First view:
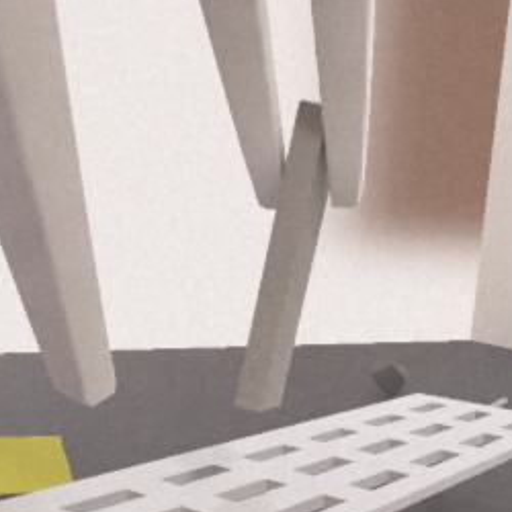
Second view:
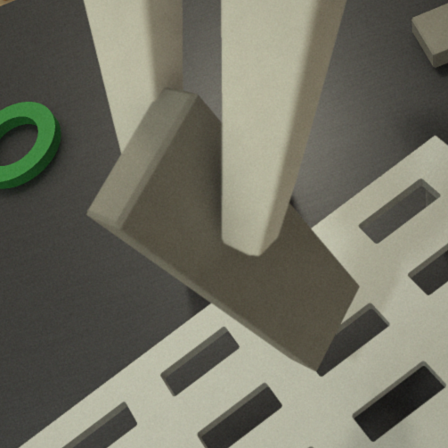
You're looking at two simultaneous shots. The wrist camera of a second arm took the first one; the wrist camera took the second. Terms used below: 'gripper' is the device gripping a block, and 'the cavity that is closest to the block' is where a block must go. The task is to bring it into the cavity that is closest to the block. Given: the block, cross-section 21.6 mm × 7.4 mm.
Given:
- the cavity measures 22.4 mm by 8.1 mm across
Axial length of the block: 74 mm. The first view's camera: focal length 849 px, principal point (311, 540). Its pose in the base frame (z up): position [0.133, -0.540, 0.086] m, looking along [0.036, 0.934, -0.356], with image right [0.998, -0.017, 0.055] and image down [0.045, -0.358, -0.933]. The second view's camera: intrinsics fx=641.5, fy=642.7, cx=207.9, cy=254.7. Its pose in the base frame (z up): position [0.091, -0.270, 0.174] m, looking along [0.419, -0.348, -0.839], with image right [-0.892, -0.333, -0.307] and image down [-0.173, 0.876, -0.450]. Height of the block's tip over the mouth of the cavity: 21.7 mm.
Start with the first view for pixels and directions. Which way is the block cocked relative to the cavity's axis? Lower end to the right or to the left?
left

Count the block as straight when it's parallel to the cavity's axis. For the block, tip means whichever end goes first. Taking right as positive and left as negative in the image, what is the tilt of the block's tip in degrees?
-11°

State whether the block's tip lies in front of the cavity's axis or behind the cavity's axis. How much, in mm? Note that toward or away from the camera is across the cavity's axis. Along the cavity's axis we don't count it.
4.3 mm behind

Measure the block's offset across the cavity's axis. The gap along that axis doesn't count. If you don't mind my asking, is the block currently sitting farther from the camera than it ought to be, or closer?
farther

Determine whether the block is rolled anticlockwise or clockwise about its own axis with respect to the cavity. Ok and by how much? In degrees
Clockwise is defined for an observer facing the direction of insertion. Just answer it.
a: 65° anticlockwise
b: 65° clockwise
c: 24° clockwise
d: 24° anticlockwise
d

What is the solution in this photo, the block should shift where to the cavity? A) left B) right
A

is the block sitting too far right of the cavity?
yes

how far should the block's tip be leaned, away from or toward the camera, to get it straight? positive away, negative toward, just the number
+4°

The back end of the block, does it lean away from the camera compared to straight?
Yes

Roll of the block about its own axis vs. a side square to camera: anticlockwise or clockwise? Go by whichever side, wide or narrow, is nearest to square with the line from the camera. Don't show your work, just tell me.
clockwise

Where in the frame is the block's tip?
(257, 407)

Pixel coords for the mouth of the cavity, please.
(251, 489)

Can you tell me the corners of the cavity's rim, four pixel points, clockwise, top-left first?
(212, 495), (265, 478), (288, 484), (236, 502)

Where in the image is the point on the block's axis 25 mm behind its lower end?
(278, 313)

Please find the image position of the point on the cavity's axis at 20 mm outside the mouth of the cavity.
(253, 417)

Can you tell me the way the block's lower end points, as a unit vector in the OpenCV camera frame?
[-0.23, 0.94, 0.27]

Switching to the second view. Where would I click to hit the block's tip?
(325, 323)

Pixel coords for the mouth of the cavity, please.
(345, 339)

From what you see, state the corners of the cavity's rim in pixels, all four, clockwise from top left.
(301, 353), (370, 301), (391, 324), (320, 377)

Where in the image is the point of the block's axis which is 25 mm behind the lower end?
(281, 282)

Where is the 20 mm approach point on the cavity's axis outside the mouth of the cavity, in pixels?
(334, 309)

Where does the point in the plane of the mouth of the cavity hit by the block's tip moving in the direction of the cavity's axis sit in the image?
(338, 354)

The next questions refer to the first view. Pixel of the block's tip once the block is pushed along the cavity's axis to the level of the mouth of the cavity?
(255, 485)

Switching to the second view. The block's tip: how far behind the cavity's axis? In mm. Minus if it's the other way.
-3.1

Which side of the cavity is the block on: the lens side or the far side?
the lens side
